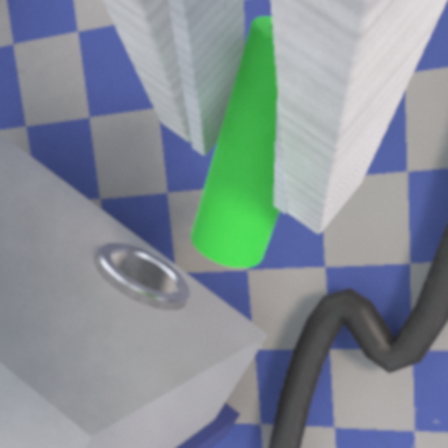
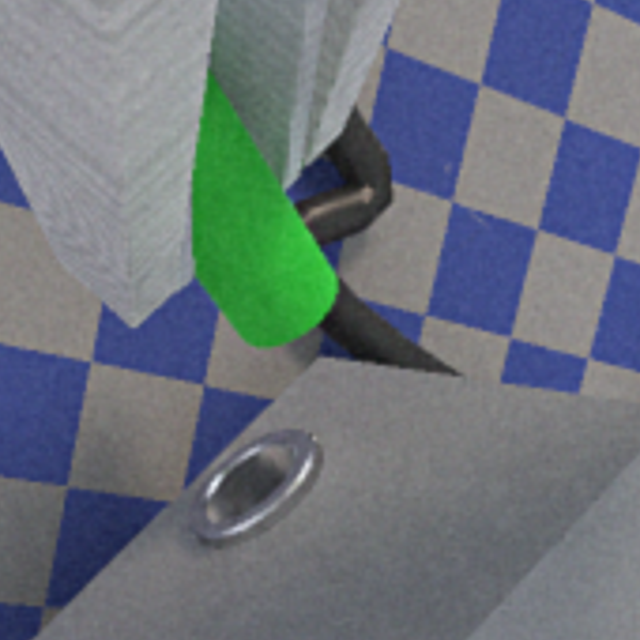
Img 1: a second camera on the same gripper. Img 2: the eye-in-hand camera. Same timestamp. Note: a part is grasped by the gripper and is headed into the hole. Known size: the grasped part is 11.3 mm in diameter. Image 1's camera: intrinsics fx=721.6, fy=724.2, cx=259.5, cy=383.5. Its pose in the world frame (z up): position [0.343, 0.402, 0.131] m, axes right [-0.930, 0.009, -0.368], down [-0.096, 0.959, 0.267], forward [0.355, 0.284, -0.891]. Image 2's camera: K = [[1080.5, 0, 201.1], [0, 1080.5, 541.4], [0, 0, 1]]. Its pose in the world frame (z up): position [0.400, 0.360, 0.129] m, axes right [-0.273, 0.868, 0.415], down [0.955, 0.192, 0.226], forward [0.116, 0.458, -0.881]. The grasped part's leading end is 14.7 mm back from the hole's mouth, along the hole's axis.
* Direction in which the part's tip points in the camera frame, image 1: [-0.30, 0.70, 0.64]
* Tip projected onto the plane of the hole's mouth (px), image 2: x=360, y=410
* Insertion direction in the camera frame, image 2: [0.58, 0.68, 0.45]
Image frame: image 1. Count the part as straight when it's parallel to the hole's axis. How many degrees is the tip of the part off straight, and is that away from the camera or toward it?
13.2°, away from the camera
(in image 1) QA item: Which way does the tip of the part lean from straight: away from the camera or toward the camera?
The tip leans 13.2° away from the camera.
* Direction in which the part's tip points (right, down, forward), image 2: [0.51, 0.52, 0.68]
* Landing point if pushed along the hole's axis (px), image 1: x=183, y=322
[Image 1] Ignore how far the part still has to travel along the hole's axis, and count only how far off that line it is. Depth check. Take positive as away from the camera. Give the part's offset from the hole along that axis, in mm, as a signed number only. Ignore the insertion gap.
-11.3
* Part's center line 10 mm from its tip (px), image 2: x=238, y=233
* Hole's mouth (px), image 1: x=146, y=270
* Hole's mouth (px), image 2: x=248, y=479
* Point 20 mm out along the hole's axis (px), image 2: x=139, y=343
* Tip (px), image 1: x=227, y=244
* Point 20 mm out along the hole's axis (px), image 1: x=199, y=166
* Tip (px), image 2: x=286, y=304
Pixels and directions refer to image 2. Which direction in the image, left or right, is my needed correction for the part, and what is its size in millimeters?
Left, 14.3 mm
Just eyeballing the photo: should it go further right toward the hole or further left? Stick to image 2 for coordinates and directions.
It should go further left.
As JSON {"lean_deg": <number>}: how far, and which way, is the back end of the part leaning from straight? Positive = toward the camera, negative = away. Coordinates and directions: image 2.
{"lean_deg": 16.7}
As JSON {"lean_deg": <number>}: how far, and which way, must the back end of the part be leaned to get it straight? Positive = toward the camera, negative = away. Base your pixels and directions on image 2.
{"lean_deg": -16.7}
